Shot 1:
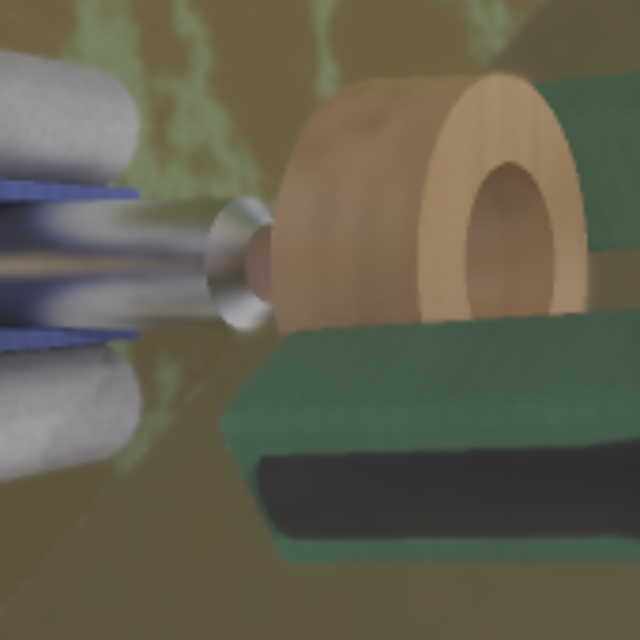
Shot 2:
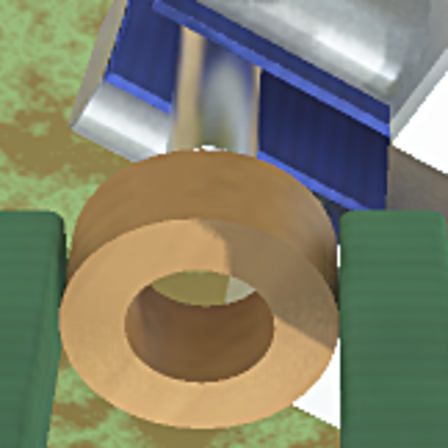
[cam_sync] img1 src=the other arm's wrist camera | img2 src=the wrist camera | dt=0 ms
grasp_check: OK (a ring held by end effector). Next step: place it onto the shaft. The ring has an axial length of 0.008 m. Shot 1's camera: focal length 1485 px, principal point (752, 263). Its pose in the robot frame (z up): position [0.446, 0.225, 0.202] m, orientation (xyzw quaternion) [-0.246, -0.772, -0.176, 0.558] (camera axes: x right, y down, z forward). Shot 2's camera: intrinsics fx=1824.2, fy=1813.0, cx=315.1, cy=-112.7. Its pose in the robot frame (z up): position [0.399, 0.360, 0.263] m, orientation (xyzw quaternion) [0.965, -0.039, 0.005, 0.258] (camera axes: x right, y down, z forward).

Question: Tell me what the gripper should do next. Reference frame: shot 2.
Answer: It's lined up and straight, so slide it straight on.
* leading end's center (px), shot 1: (377, 264)
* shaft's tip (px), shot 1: (270, 263)
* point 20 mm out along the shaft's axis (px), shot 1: (593, 261)
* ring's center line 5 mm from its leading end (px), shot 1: (457, 263)
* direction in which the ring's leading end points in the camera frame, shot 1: [-0.96, 0.01, 0.29]
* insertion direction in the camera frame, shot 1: [-0.96, 0.01, 0.29]
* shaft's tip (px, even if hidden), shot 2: (208, 196)
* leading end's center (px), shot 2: (204, 252)
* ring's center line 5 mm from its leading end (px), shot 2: (201, 296)
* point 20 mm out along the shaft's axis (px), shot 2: (196, 375)
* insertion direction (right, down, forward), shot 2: [-0.01, -0.49, 0.87]
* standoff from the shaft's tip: 6.9 mm
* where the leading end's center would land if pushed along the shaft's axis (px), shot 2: (208, 195)
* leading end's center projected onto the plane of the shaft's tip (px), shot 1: (270, 265)
